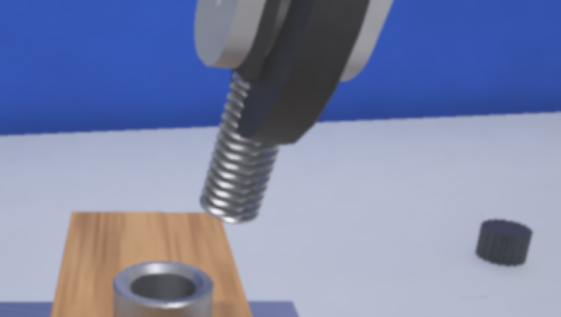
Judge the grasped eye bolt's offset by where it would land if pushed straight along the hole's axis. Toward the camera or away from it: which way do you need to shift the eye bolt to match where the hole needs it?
Toward

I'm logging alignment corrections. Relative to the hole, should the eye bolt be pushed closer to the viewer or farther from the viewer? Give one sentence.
It should be pushed closer to the viewer.

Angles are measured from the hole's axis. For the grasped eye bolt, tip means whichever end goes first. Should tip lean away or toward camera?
toward

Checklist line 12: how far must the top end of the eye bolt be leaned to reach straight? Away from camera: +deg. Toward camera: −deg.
8.8°

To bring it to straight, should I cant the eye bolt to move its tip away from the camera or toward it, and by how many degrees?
Tip toward the camera, 8.8°

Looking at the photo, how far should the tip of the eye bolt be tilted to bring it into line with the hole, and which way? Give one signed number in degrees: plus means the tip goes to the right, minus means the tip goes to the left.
11.2°

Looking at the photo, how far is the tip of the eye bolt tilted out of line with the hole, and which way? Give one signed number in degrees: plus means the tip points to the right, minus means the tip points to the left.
-11.2°

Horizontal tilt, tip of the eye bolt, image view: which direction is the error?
Left

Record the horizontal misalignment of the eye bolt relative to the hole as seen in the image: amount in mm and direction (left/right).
10 mm right

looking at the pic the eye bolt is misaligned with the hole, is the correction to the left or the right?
to the left

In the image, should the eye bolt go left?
Yes
